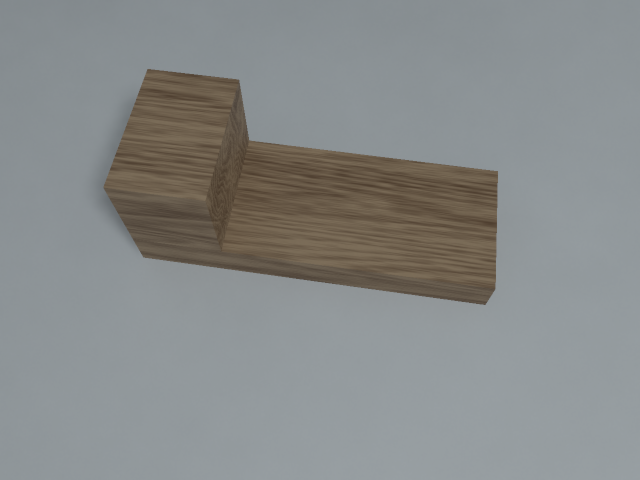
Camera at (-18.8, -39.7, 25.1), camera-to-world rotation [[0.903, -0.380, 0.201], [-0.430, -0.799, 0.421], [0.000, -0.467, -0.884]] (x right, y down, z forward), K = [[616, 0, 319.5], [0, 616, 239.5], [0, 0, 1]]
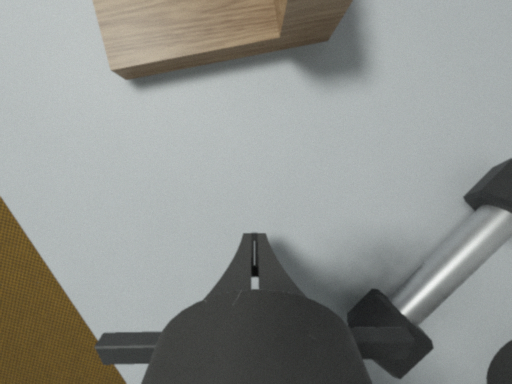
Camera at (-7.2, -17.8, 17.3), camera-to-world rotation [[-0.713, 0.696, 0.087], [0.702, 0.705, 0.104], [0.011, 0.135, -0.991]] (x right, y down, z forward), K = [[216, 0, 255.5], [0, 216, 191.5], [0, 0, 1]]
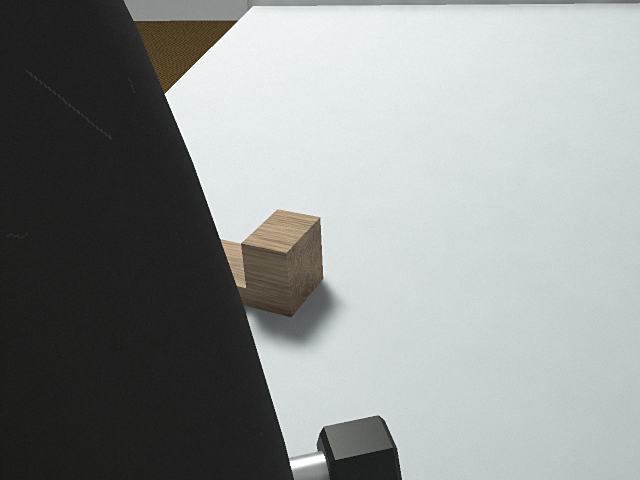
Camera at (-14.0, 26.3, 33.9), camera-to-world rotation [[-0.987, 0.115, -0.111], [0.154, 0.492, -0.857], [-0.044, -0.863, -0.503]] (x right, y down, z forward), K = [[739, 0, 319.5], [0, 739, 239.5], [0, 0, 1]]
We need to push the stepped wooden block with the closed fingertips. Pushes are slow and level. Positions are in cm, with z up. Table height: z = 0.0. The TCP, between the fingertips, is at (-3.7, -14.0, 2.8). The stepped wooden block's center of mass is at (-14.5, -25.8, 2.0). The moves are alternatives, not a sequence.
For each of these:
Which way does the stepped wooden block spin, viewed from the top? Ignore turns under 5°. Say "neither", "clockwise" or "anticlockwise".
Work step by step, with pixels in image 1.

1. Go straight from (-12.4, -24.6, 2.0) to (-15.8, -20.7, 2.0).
Center of mass: (273, 195)
Path: (305, 158) to (205, 121)
Looking along the push, its line passes 2.4 cm right of the center of mass.
Pushing on the right turns it counterclockwise.
Answer: anticlockwise

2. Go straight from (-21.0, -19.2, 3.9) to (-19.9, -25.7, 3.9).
Center of mass: (273, 195)
Path: (74, 110) to (142, 217)
Looking along the push, its line passes 5.4 cm right of the center of mass.
Pushing on the right turns it counterclockwise.
Answer: anticlockwise

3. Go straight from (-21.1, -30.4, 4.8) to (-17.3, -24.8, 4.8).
Center of mass: (273, 195)
Path: (145, 324) to (193, 164)
Looking along the push, its line passes 2.9 cm left of the center of mass.
Pushing on the left turns it clockwise.
Answer: clockwise
